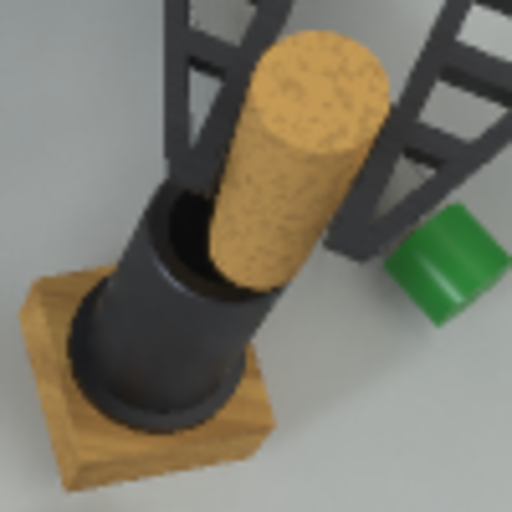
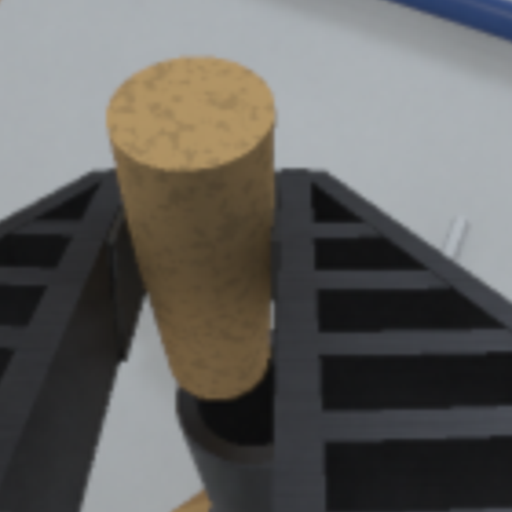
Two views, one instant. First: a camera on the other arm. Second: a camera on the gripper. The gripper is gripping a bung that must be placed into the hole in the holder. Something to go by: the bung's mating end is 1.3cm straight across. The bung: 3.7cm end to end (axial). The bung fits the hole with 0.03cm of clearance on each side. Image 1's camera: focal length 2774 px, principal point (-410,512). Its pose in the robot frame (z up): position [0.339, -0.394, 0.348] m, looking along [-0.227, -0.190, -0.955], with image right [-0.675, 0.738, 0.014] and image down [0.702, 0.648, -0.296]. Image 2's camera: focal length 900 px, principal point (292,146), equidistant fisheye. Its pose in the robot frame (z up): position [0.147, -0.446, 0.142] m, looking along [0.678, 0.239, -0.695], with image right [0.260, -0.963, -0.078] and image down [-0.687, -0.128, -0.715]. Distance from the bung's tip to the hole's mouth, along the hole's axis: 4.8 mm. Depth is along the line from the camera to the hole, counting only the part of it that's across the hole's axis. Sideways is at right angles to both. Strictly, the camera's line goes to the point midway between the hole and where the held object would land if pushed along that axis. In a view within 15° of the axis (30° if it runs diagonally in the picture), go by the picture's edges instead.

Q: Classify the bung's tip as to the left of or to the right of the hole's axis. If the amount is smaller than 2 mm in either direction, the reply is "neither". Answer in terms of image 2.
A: Left
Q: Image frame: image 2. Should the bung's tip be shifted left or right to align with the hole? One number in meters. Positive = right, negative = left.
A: 0.0031
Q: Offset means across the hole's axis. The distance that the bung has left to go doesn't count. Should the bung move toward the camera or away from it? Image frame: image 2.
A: toward
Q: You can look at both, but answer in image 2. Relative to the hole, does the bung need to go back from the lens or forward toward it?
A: Forward toward the lens, 3.1 mm.
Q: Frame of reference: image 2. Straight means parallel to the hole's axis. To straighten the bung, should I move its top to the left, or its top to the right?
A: Top to the left
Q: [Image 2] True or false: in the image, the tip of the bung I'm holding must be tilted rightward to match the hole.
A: True
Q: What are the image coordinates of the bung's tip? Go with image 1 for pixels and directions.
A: (258,243)
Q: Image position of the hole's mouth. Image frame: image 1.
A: (226,229)
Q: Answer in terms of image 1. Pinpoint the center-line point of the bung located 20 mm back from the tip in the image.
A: (291,164)
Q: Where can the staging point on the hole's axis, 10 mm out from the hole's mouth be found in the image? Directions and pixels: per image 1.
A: (247,194)
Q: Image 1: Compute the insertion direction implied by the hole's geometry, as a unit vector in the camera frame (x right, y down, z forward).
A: [-0.01, 0.30, 0.96]
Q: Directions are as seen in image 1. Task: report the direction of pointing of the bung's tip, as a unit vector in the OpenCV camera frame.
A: [0.05, 0.33, 0.94]
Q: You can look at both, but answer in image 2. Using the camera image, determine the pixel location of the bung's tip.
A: (218,355)
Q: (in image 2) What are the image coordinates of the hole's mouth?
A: (255,393)
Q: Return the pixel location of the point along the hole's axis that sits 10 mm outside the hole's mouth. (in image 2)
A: (244,346)
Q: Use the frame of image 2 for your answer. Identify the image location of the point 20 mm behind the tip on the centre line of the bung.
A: (204,240)
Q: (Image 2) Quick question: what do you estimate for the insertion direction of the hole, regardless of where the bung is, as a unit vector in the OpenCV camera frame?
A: [0.08, 0.72, 0.69]
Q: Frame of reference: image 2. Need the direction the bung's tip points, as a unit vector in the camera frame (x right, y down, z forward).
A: [0.00, 0.72, 0.70]
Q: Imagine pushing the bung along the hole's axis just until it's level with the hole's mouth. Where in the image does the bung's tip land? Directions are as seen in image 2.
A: (223,377)
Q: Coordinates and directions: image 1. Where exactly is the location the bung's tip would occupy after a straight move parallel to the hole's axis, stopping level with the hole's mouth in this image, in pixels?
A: (248,259)
